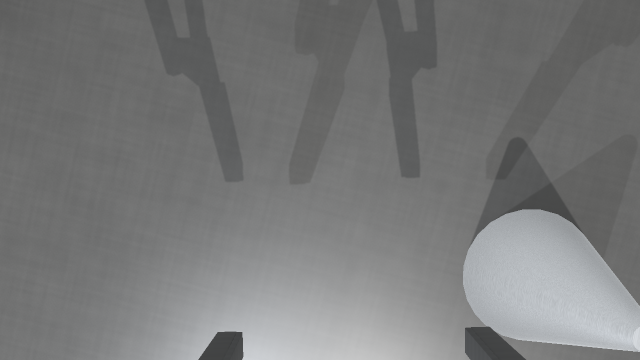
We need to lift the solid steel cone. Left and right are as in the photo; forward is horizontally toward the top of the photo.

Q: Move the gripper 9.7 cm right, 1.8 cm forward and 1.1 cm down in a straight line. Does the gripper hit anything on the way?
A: Yes.
